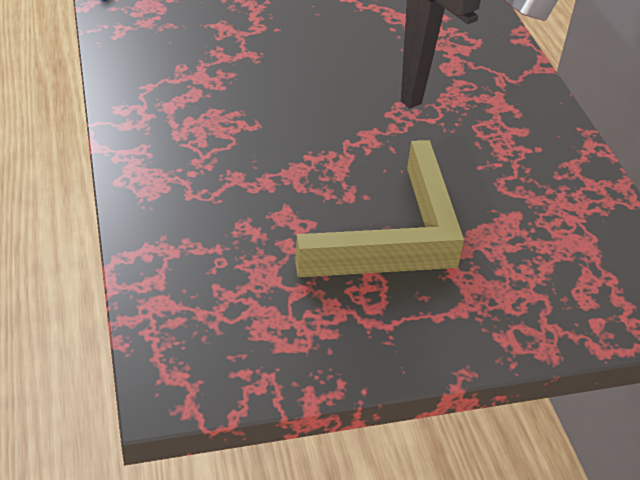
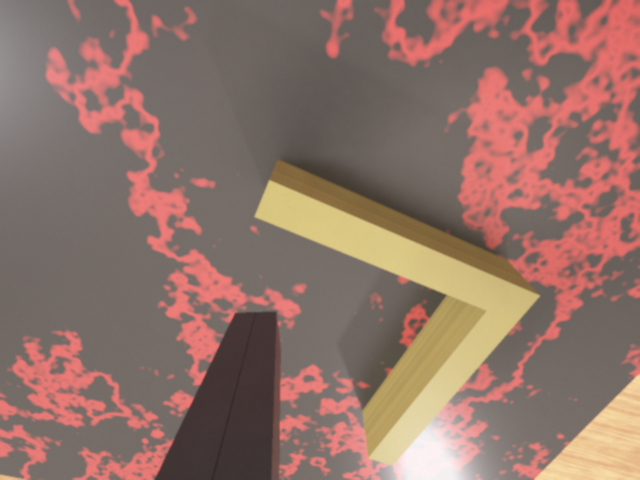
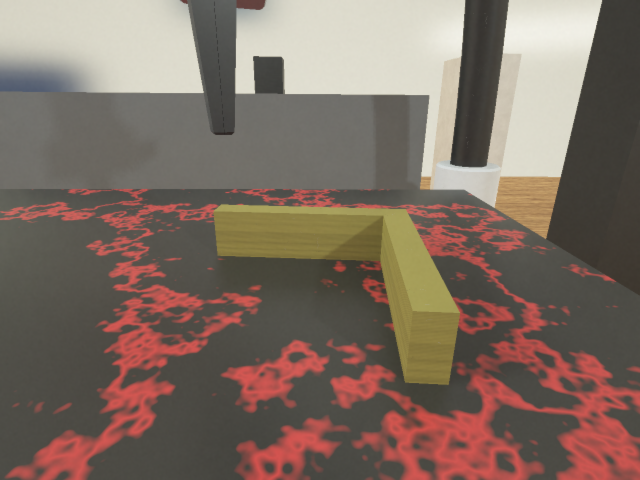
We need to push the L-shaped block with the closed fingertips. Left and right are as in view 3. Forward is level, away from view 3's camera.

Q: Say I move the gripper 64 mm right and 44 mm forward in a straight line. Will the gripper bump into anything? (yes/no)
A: no
